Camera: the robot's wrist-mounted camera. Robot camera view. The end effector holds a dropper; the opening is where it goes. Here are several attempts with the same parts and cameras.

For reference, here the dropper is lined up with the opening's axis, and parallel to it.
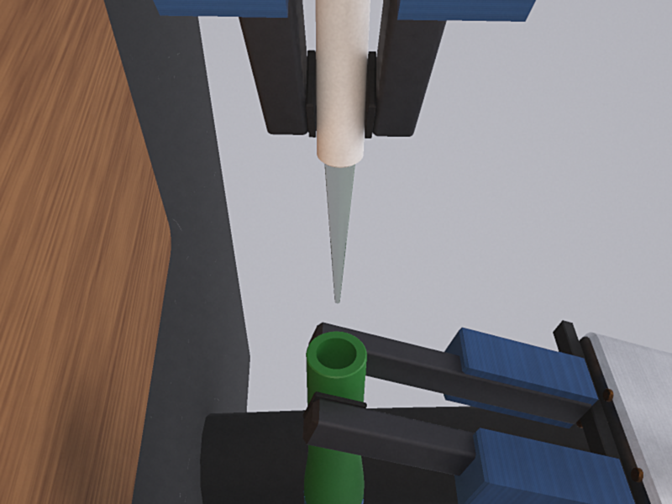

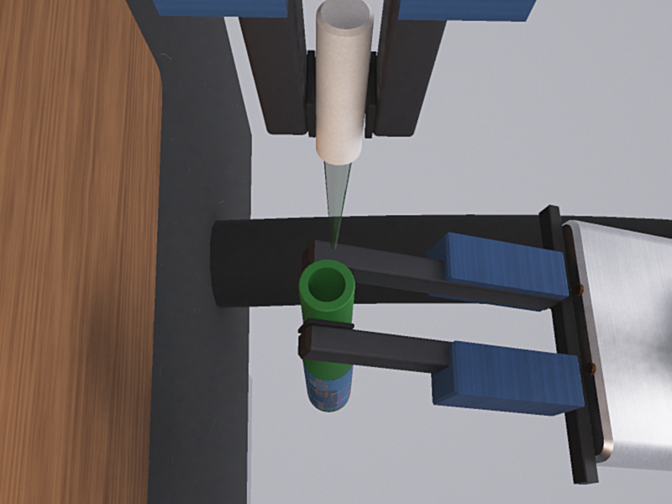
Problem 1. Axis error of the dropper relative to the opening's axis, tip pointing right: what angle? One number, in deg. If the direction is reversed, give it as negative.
-1

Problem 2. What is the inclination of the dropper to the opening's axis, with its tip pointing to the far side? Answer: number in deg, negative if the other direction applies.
-4

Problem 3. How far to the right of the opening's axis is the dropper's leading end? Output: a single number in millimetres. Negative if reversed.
+2.4

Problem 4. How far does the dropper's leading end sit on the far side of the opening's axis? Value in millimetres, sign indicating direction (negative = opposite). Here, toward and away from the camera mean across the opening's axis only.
+3.8

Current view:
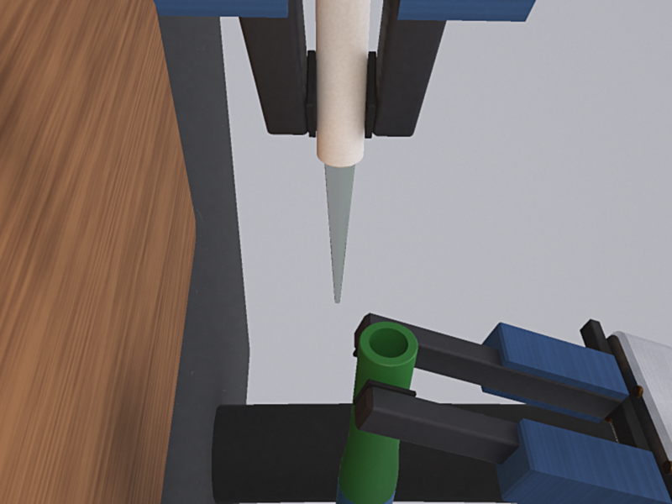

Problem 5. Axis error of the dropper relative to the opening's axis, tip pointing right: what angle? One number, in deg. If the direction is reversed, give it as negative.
+2

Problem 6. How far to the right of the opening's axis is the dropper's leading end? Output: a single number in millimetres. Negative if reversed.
-17.8

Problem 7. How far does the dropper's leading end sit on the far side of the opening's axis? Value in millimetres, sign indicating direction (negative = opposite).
-9.0

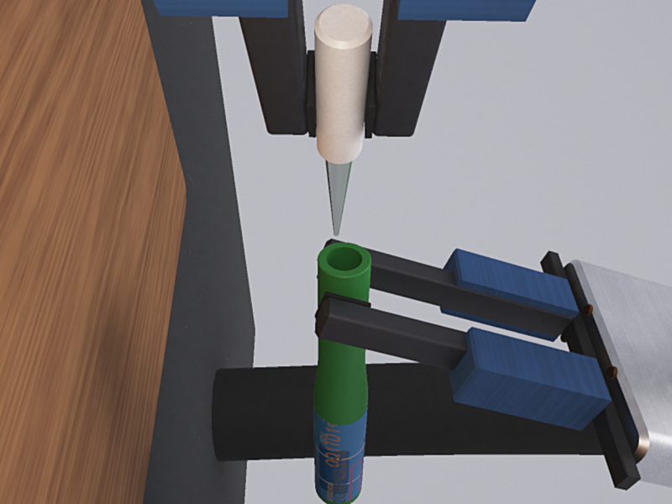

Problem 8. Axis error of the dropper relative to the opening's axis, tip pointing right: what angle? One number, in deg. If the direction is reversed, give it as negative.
-1

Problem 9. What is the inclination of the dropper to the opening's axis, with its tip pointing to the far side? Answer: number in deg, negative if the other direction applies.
+25

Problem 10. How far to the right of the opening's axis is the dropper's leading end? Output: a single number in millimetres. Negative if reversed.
-3.0

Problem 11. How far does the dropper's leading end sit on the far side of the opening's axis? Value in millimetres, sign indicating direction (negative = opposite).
-14.6
